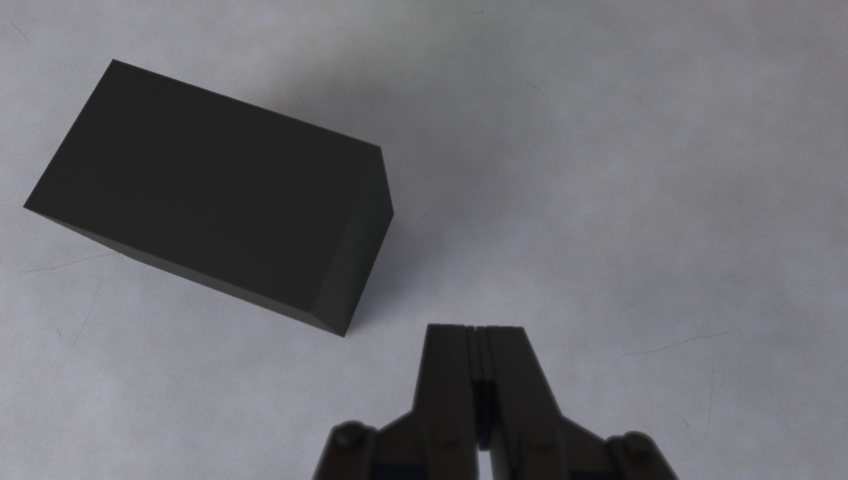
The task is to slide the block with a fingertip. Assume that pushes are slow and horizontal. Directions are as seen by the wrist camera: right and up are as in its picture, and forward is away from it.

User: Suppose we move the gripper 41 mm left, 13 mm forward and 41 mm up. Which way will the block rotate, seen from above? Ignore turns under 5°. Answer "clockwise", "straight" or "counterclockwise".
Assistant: counterclockwise
